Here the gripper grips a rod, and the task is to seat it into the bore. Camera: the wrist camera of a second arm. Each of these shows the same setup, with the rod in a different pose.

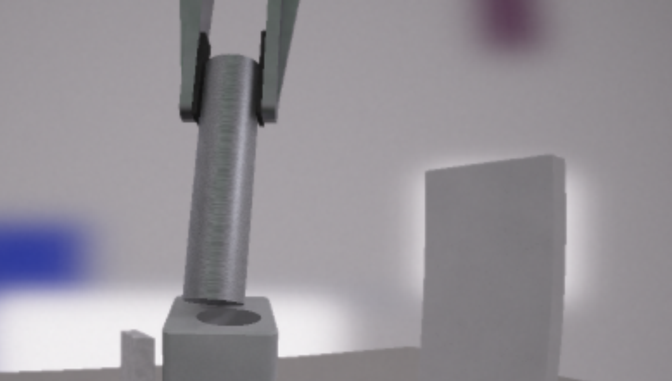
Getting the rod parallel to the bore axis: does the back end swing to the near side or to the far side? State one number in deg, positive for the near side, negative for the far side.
+20
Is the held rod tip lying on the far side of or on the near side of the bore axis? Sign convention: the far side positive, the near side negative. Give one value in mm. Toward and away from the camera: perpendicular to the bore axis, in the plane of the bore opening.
+4.2
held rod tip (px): (213, 302)
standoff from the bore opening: 3.7 mm

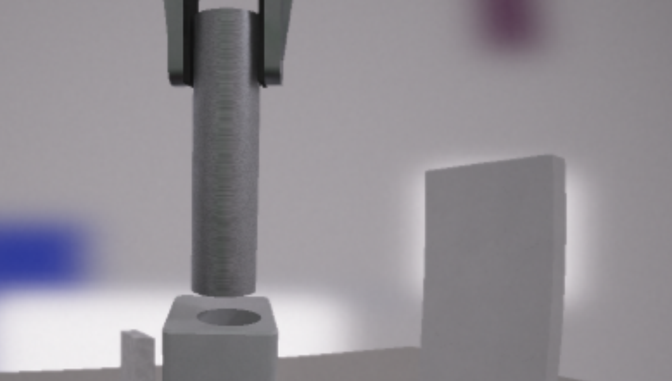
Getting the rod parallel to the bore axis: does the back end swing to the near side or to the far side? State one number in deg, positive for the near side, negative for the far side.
0
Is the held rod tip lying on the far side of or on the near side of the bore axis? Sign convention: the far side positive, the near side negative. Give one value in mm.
-0.5
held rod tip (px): (223, 289)
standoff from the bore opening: 9.1 mm

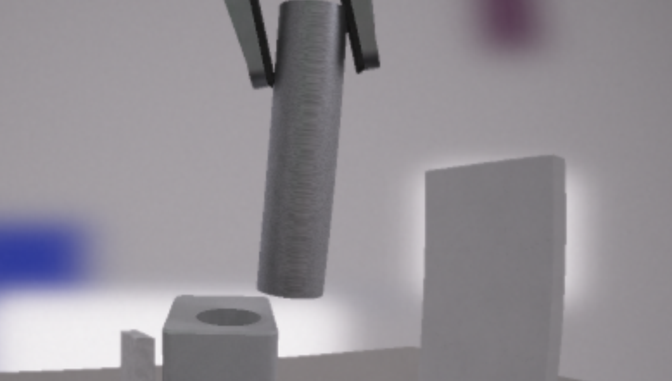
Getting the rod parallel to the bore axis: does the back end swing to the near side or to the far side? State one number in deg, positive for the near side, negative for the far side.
0
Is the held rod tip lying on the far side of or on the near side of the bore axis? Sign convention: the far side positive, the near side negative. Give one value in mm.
-6.9
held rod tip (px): (289, 290)
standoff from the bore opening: 10.7 mm

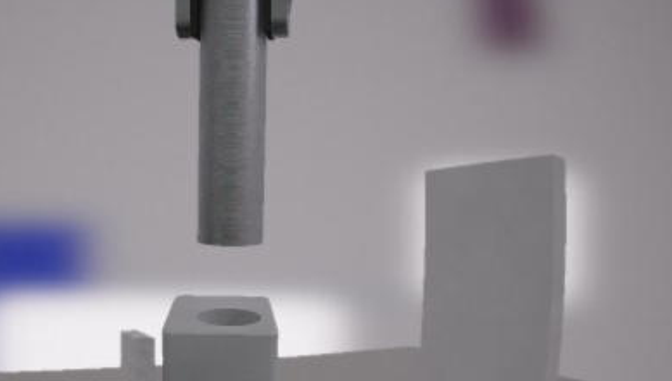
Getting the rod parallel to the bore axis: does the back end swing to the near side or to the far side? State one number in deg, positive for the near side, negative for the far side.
0
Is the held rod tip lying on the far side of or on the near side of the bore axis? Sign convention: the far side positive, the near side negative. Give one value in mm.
0.0
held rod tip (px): (230, 241)
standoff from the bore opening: 24.5 mm

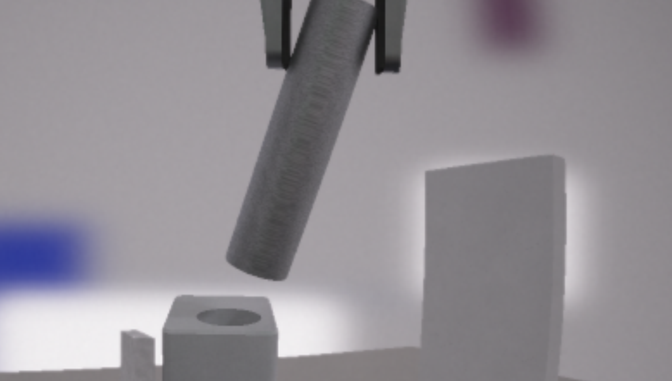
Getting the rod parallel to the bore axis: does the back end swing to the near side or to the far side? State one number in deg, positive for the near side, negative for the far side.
-7
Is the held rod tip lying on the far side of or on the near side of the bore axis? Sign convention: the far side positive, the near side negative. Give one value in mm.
-0.9
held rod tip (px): (256, 266)
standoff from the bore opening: 16.9 mm

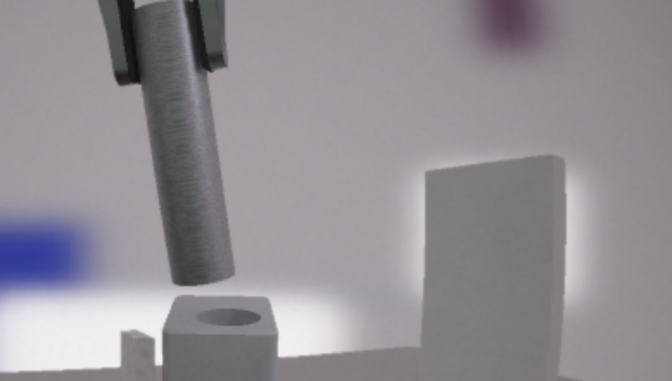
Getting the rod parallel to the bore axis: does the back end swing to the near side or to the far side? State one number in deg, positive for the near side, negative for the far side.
-2
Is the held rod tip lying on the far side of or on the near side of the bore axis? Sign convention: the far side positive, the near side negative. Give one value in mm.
+2.2
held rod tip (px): (203, 277)
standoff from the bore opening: 12.6 mm

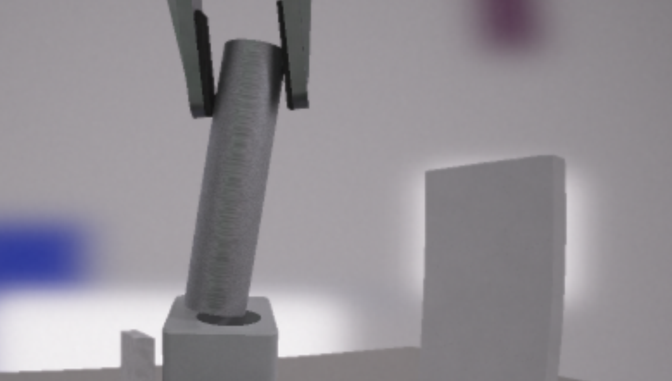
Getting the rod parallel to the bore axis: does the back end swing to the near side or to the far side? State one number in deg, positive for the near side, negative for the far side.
+4
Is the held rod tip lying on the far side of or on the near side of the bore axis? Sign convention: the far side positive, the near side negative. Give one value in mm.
+3.4
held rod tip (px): (214, 308)
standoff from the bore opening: 1.7 mm

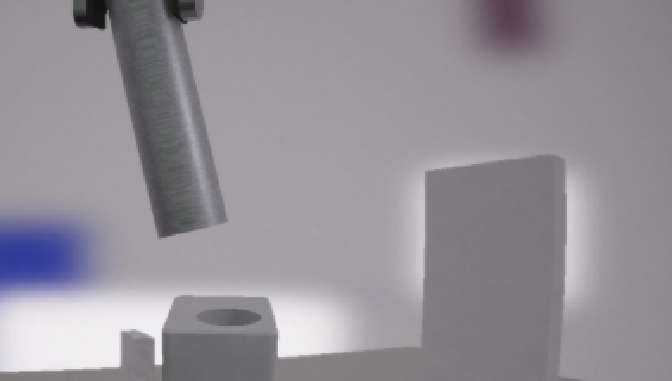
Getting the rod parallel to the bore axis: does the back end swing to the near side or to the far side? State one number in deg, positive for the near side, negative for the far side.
+6
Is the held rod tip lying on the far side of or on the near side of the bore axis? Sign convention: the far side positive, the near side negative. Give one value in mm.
-13.9
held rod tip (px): (193, 230)
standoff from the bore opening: 29.6 mm
